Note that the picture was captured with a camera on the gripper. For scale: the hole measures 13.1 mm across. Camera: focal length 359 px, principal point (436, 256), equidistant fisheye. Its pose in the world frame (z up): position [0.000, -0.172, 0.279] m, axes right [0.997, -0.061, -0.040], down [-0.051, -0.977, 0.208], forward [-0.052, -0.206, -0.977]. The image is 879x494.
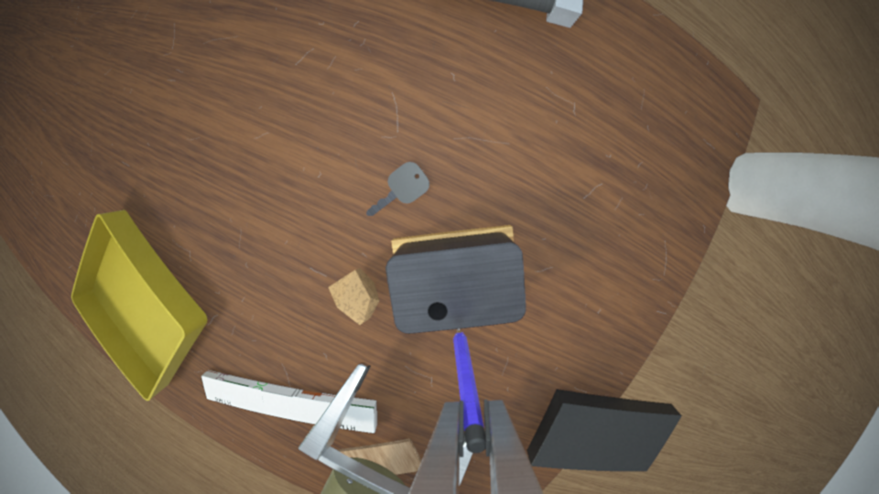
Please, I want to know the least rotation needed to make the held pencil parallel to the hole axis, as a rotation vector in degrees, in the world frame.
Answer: [-1, -3, 0]
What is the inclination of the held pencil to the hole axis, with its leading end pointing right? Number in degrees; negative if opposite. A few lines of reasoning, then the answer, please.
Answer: Leading end at (458, 329)
50 mm back along its center line: (464, 367)
If it were straight, that would be at (460, 367)
The difference has a component of 4.5 px right
At about 1.9 px/mm, that's 4.5 / 1.9 = 2.4 mm
Its back end leans asin(2.4 / 50) = 3° that way, so its leading end points left
Final answer: -3
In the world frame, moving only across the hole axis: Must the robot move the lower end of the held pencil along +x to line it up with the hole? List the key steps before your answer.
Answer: Move right ≈ -13.8 mm, along [1.00, -0.07, 0.00]
Move farther from the camera ≈ -11.4 mm, along [-0.07, -1.00, 0.00]
x: -13.8 × 1.0 + -11.4 × -0.07 = -13.0 mm
Final answer: No
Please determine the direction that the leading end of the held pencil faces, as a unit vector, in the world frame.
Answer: [-0.05, 0.02, -1.00]
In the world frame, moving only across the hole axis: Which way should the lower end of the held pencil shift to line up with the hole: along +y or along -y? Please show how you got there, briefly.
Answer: Move right ≈ -13.8 mm, along [1.00, -0.07, 0.00]
Move farther from the camera ≈ -11.4 mm, along [-0.07, -1.00, 0.00]
y: -13.8 × -0.07 + -11.4 × -1.0 = 12.4 mm
Final answer: +y
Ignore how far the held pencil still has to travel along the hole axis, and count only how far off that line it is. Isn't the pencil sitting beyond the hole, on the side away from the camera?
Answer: Yes
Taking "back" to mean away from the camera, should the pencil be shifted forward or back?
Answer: forward
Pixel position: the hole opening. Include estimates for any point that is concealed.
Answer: (437, 311)
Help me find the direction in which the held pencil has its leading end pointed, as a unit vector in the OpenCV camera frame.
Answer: [-0.01, -0.22, 0.98]
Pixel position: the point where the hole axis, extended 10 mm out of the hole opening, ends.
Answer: (437, 317)
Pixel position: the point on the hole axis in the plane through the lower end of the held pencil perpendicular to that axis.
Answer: (437, 312)
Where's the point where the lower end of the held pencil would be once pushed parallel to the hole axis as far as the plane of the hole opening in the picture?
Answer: (458, 327)
